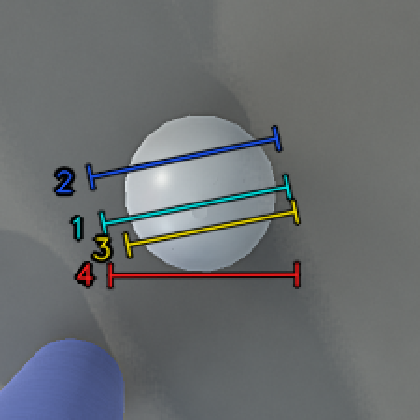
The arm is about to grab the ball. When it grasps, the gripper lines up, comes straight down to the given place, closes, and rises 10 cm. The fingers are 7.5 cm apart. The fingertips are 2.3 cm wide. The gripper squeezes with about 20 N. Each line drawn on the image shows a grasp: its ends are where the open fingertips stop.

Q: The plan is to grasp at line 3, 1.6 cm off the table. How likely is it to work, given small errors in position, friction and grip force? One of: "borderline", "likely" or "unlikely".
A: likely
